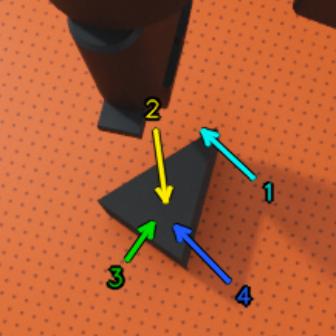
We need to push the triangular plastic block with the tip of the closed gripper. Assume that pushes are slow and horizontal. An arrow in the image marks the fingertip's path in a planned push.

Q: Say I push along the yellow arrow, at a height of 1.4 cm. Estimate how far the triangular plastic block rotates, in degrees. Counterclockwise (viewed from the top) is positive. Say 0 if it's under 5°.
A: 0
